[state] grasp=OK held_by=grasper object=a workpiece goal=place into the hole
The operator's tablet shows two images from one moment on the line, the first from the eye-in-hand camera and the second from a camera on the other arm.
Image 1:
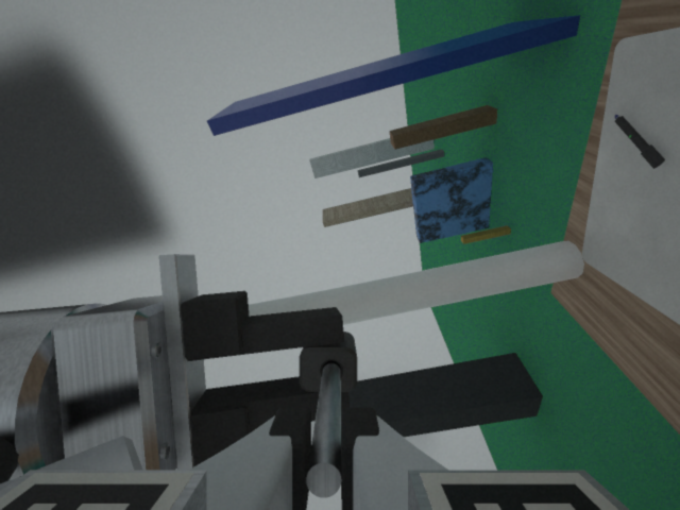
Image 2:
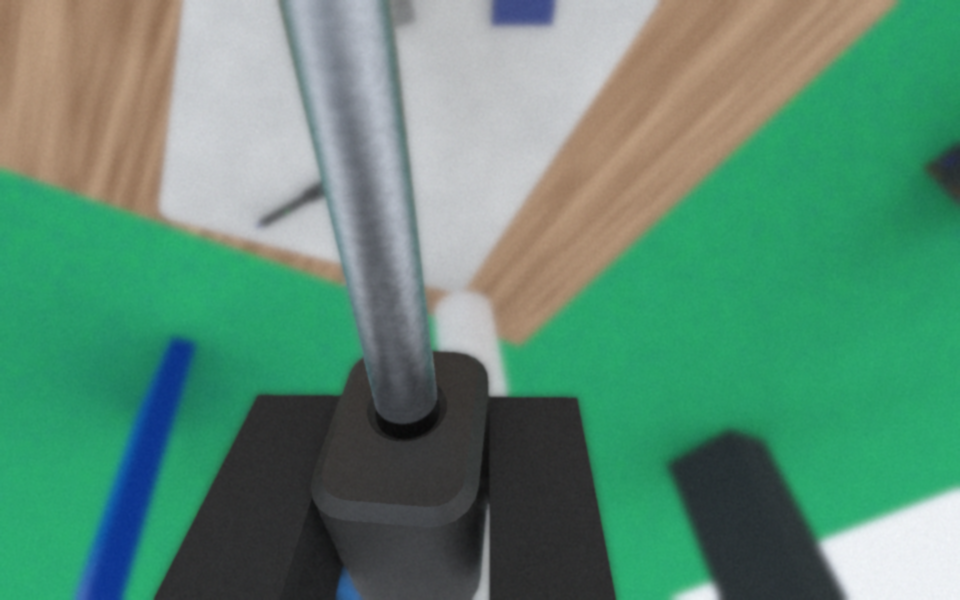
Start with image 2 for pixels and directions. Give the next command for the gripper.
It's lined up and straight, so push it straight in.
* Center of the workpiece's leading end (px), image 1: [331, 372]
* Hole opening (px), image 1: [331, 370]
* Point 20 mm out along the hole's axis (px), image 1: [329, 395]
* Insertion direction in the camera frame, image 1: [0.00, 0.00, 1.00]
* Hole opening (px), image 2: [407, 407]
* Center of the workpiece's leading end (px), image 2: [406, 397]
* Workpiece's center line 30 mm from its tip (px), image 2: [360, 139]
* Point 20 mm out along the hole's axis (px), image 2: [382, 267]
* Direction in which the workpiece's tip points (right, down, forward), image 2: [0.02, 0.74, 0.67]
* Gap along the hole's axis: 2 mm
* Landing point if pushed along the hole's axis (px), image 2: [407, 407]
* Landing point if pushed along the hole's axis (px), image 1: [331, 370]
